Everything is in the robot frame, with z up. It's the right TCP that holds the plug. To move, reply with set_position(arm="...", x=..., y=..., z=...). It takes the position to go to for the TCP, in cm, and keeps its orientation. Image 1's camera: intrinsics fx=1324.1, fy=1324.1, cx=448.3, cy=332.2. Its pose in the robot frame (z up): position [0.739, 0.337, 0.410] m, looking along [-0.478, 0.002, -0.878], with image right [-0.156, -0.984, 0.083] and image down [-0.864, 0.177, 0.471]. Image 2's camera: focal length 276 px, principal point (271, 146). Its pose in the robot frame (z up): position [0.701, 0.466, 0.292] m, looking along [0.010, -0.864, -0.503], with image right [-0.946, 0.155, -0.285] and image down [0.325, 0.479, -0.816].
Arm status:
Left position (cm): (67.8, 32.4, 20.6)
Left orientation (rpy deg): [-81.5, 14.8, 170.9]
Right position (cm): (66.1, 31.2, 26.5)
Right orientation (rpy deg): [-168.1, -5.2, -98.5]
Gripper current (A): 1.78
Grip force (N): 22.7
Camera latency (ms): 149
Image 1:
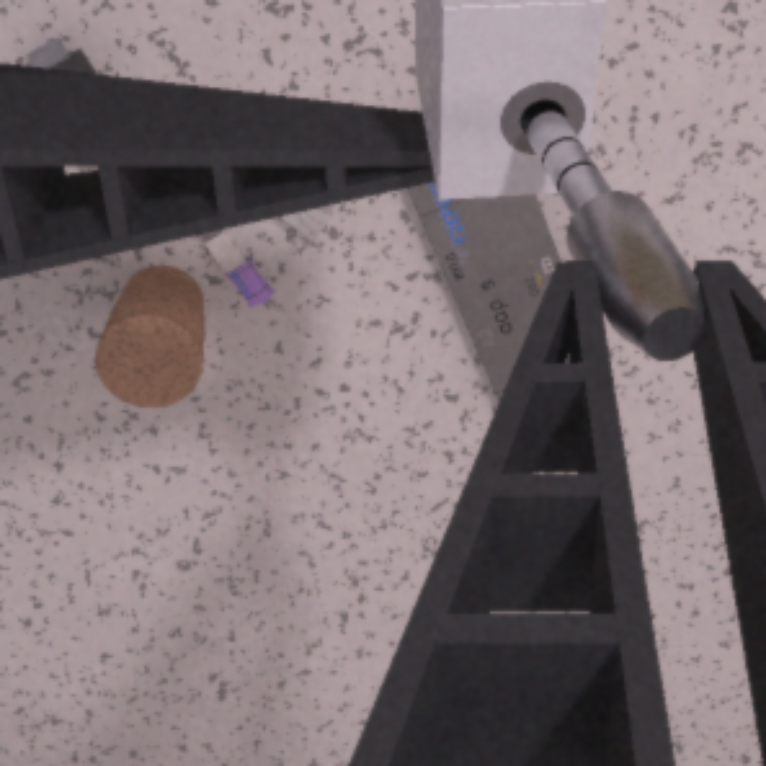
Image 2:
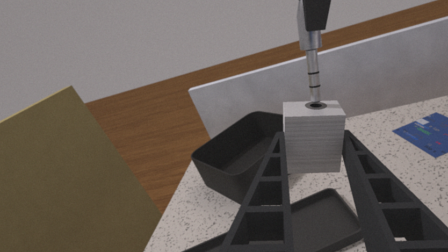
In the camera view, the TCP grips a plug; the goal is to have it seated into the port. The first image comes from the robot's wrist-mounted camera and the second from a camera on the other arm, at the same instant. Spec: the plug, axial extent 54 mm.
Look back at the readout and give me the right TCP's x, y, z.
(66.1, 31.2, 26.5)
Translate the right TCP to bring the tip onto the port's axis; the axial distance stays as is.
set_position(arm="right", x=66.1, y=31.2, z=26.5)
